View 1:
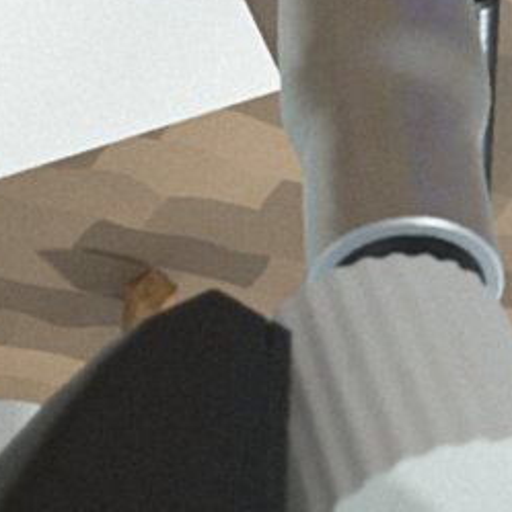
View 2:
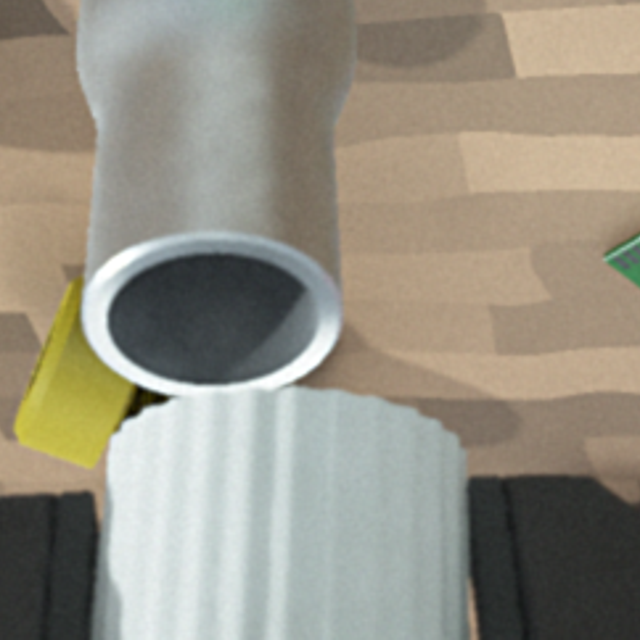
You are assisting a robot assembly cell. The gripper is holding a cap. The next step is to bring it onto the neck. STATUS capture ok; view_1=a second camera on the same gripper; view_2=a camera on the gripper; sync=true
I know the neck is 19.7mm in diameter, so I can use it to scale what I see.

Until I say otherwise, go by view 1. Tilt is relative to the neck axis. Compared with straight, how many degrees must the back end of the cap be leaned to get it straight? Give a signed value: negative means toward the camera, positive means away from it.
+6°
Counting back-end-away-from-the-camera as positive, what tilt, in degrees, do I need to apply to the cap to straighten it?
6 degrees
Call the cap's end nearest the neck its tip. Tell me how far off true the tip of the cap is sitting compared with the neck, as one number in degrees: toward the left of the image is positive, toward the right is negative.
12°
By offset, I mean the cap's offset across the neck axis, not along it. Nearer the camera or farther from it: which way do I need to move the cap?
Farther from it.
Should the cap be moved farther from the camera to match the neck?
Yes
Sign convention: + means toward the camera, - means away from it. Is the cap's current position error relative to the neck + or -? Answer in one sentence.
The error is +.
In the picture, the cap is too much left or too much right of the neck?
Too much left
